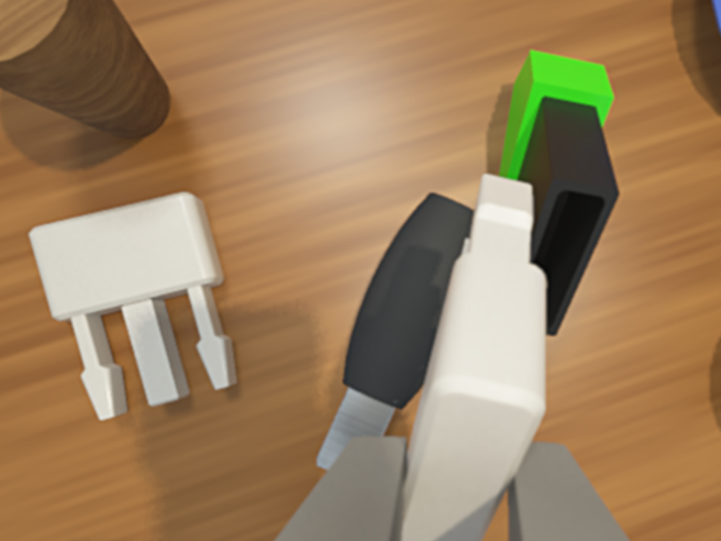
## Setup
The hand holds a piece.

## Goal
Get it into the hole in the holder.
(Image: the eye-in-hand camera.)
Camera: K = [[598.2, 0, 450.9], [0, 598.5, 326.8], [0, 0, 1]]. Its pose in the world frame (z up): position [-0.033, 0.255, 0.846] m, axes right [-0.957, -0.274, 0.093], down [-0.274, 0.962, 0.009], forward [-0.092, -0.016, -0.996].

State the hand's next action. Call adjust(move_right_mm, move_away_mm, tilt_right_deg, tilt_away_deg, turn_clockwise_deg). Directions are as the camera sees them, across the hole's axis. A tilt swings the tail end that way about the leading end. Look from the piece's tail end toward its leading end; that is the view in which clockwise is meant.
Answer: adjust(11.7, 13.0, 4, 3, -1)

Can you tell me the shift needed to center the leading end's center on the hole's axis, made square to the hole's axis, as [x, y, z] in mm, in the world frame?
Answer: [-15.7, 4.5, -6.4]

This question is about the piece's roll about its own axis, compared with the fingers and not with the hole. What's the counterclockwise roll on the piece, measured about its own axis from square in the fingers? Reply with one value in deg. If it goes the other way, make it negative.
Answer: -10

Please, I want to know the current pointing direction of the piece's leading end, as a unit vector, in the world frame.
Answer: [0.00, -0.69, -0.73]

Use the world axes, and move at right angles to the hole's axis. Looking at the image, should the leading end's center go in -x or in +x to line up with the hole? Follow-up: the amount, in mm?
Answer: -x, 15.7 mm

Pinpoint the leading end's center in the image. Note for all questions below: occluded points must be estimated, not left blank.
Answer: [484, 258]

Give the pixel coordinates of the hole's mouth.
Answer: [554, 266]

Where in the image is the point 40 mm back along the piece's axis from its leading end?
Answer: [456, 473]

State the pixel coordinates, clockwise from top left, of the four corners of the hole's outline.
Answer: [559, 188], [608, 197], [550, 330], [510, 323]

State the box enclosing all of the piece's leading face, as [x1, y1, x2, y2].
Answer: [445, 173, 532, 326]

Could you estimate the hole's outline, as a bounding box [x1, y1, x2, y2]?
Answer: [510, 188, 608, 330]

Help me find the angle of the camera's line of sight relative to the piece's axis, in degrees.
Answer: 36°

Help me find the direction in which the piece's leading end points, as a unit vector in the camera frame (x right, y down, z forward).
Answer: [0.12, -0.67, 0.73]

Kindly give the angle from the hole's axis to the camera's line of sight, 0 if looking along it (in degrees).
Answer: 40°

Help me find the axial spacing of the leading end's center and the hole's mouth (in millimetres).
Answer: 12.4 mm

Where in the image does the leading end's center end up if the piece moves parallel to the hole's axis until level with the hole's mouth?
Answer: [485, 212]

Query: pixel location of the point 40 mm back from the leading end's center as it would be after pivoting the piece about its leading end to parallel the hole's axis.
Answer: [480, 486]

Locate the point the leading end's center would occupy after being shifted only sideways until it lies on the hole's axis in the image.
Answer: [559, 313]
